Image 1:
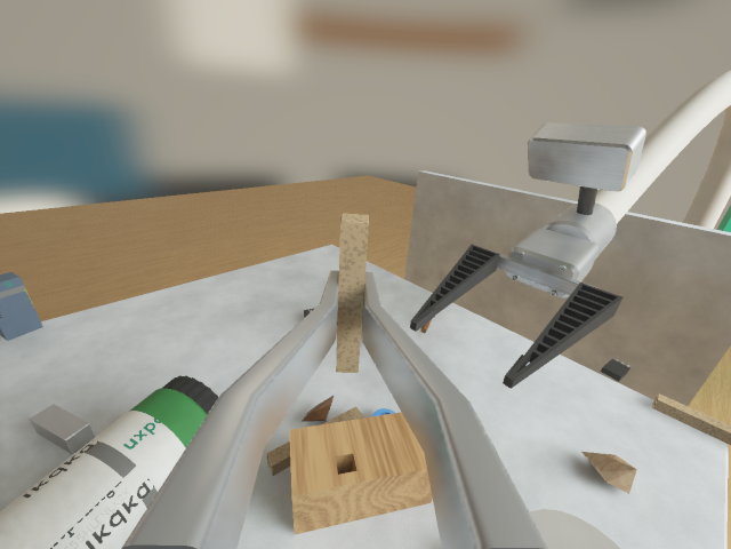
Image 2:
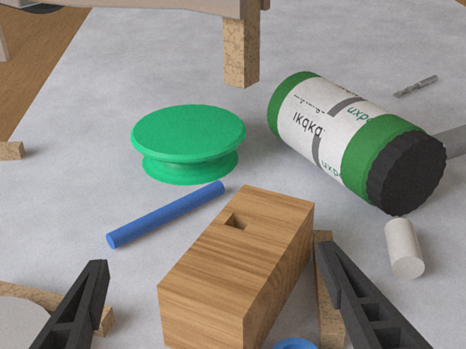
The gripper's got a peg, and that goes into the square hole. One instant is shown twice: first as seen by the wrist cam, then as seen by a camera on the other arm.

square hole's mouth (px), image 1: (345, 463)
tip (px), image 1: (347, 365)
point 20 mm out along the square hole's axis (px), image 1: (347, 440)
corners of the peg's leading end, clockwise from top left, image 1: (337, 357), (358, 358), (358, 373), (335, 372)
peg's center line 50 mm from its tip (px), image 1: (352, 271)
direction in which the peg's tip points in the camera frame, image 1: [-0.06, 0.89, 0.44]
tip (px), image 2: (241, 82)
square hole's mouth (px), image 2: (238, 221)
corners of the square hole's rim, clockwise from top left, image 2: (233, 212), (253, 218), (243, 230), (223, 224)
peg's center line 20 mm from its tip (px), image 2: (241, 34)
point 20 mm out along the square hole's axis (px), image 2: (237, 187)
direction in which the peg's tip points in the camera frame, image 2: [0.02, 0.84, 0.54]
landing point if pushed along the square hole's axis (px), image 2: (243, 220)
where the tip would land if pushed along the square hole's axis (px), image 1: (342, 461)

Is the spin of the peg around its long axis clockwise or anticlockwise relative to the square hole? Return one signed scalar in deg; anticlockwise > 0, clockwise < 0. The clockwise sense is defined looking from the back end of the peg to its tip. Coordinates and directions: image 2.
-12
